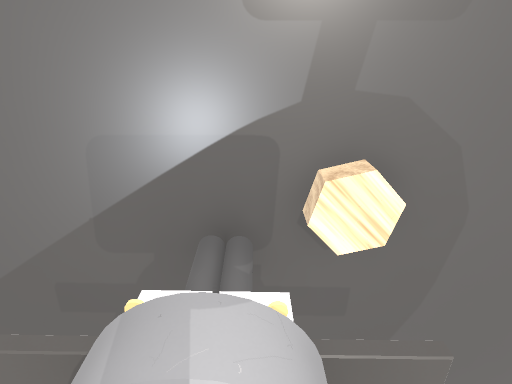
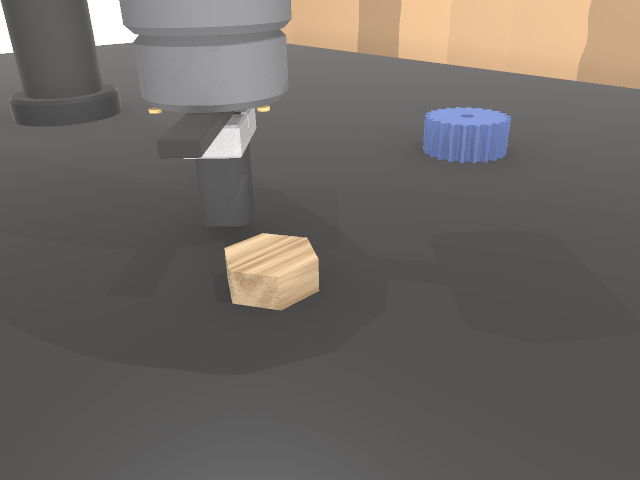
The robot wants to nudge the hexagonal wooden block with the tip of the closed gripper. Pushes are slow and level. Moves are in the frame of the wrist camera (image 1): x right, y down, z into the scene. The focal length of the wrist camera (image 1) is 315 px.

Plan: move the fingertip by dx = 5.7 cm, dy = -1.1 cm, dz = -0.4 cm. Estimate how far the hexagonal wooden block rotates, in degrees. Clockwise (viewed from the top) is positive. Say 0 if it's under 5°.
-39

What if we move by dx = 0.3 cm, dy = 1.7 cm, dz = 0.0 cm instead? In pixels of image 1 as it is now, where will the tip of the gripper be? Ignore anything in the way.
[233, 298]
